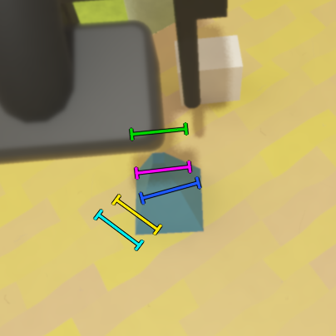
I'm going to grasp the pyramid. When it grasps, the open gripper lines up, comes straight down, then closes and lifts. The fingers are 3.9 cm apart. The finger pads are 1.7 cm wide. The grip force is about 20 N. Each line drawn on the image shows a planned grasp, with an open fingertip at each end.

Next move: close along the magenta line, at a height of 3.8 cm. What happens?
It's held firmly, and lifts cleanly.
